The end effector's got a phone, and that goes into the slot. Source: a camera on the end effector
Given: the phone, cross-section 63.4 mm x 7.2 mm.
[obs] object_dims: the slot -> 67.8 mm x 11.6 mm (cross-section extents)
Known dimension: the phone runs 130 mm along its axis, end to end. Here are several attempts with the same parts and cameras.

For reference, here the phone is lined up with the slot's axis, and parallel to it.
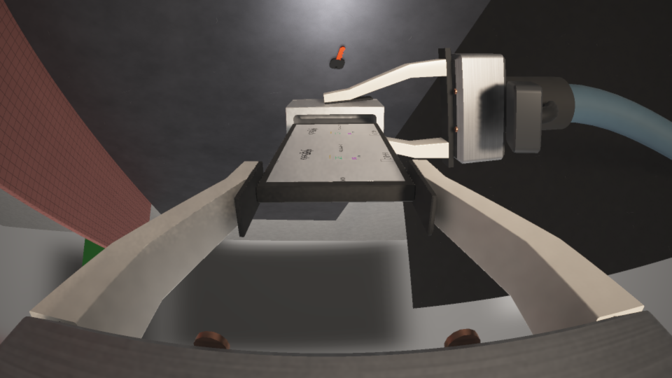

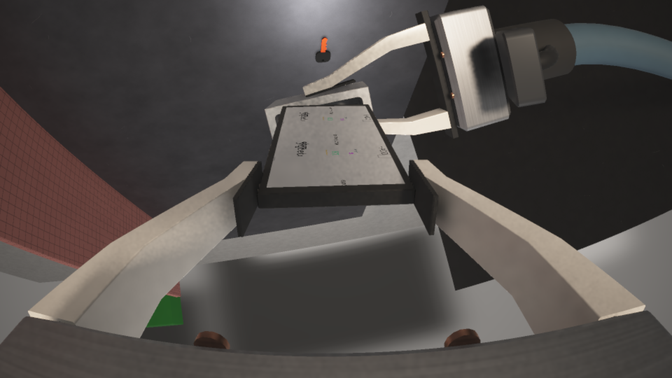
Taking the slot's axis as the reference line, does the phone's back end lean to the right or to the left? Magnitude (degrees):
3 deg right
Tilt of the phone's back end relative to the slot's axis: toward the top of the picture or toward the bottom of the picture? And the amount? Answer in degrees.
7 deg down
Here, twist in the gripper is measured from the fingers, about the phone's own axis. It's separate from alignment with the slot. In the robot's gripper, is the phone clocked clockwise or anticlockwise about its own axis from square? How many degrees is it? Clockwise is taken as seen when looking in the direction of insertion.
0 deg
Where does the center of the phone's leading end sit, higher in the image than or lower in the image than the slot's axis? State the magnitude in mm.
3.8 mm higher
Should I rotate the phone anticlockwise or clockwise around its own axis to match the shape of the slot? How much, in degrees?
12 deg anticlockwise
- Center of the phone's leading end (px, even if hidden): (325, 109)
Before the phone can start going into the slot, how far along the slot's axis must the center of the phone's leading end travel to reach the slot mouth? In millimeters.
Unclear when looking along the axis: probably 0 to 20 mm. A look from the side would help.

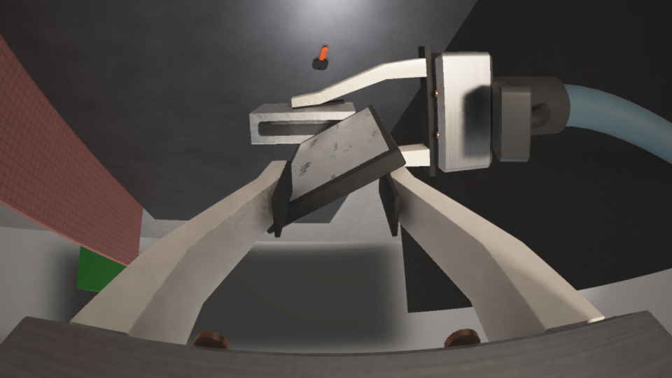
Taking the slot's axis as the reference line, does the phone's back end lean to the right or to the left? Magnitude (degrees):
1 deg left
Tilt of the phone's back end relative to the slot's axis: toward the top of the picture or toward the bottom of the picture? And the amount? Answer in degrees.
0 deg
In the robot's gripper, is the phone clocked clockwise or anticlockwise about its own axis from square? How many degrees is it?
29 deg anticlockwise
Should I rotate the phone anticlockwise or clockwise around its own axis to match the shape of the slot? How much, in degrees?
29 deg clockwise
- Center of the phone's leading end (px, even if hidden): (336, 128)
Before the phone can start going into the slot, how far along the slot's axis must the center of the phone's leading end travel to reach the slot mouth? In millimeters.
Unclear when looking along the axis: probably 0 to 15 mm. A look from the side would help.

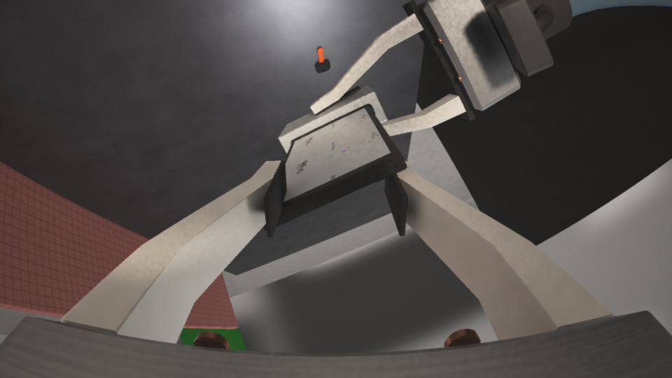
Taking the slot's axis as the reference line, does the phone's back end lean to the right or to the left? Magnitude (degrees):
0 deg
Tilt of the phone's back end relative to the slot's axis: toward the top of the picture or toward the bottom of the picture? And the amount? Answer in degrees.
0 deg
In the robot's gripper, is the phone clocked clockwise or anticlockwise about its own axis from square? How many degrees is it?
26 deg anticlockwise
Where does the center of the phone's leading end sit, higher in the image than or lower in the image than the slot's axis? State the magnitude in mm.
1.0 mm higher
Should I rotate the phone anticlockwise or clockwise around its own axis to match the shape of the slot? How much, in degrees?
0 deg
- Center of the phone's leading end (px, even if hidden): (331, 127)
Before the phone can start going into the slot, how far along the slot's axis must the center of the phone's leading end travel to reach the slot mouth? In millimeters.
Unclear when looking along the axis: probably 0 to 13 mm. A look from the side would help.

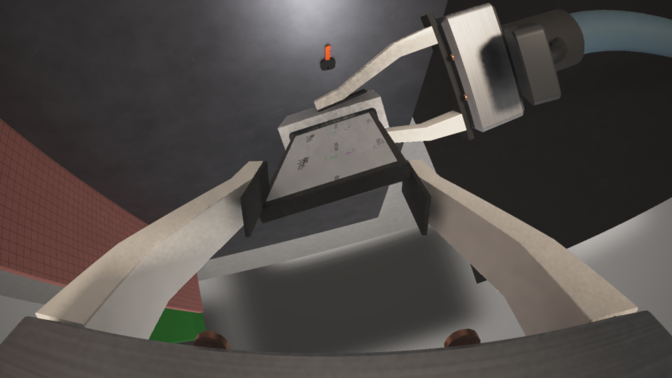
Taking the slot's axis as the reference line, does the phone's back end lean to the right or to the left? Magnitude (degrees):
0 deg
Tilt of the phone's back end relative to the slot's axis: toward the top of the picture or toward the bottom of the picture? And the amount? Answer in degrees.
0 deg
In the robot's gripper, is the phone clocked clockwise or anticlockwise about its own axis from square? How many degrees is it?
18 deg anticlockwise
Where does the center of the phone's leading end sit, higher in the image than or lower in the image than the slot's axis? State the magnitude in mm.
0.3 mm lower
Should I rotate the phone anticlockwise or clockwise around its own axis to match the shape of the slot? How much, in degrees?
1 deg clockwise
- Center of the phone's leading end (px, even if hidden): (333, 127)
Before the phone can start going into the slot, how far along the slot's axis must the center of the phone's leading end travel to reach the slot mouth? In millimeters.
Unclear when looking along the axis: probably 0 to 12 mm. A look from the side would help.

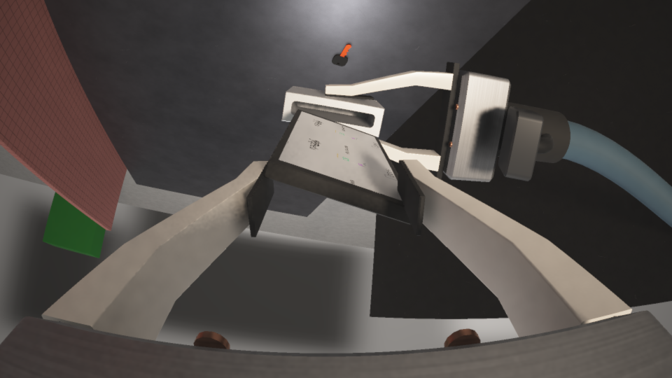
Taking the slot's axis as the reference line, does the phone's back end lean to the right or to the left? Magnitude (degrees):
0 deg
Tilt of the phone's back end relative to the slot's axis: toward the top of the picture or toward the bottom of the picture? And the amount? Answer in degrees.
0 deg
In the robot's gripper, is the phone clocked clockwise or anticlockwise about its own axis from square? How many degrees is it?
20 deg clockwise
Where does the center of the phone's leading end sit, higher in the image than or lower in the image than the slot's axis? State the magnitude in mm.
5.9 mm lower
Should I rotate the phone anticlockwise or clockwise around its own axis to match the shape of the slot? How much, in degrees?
10 deg anticlockwise
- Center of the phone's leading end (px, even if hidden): (336, 127)
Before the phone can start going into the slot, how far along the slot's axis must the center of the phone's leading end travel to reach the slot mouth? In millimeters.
Unclear when looking along the axis: probably 7 to 36 mm. A look from the side would help.

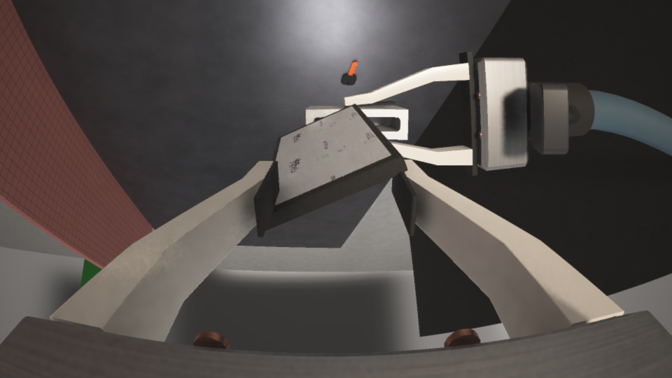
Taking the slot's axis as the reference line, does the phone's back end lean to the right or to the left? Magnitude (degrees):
5 deg right
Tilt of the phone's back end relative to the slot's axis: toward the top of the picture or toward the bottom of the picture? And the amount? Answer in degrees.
6 deg down
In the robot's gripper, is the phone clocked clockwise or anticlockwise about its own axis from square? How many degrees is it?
23 deg anticlockwise
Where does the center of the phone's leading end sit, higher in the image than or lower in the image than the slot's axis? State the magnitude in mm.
1.0 mm higher
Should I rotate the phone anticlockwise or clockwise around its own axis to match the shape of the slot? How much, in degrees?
23 deg clockwise
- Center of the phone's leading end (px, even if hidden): (318, 124)
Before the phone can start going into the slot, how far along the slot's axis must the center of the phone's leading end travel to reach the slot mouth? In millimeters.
Unclear when looking along the axis: probably 0 to 25 mm. A look from the side would help.

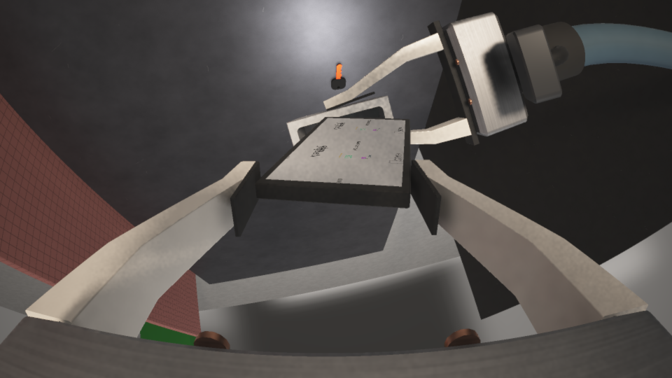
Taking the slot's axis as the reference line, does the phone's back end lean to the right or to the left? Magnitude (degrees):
10 deg left
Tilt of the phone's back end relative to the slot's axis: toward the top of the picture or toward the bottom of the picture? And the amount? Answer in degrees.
9 deg down
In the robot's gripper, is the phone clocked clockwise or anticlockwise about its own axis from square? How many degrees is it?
1 deg anticlockwise
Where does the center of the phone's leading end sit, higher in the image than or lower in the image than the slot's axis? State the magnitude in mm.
2.2 mm higher
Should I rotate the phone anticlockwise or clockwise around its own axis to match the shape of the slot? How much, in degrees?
15 deg anticlockwise
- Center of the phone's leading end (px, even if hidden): (366, 122)
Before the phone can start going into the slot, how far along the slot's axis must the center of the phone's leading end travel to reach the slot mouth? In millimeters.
Unclear when looking along the axis: probably 0 to 22 mm. A look from the side would help.
